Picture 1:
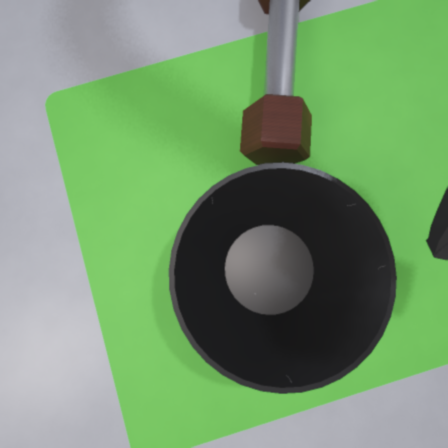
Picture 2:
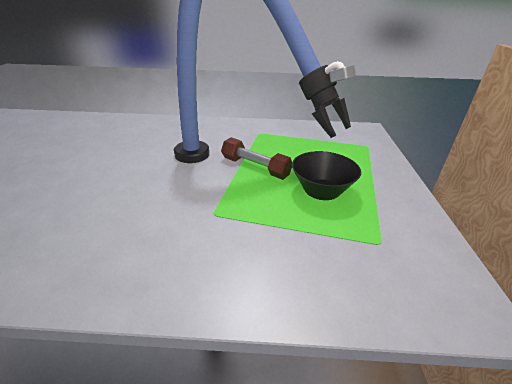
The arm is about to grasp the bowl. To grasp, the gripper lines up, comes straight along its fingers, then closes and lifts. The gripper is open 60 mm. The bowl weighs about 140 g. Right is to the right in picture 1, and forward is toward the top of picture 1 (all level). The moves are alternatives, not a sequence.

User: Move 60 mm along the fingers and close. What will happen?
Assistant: A finger hits the bowl on the way in.

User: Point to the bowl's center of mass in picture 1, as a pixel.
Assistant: (273, 270)

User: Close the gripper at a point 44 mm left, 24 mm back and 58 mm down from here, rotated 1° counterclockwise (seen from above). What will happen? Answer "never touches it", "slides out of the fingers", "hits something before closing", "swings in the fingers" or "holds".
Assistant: swings in the fingers

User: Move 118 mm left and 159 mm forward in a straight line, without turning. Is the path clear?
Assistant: Yes.

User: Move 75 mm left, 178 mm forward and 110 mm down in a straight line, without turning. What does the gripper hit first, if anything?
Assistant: The dumbbell
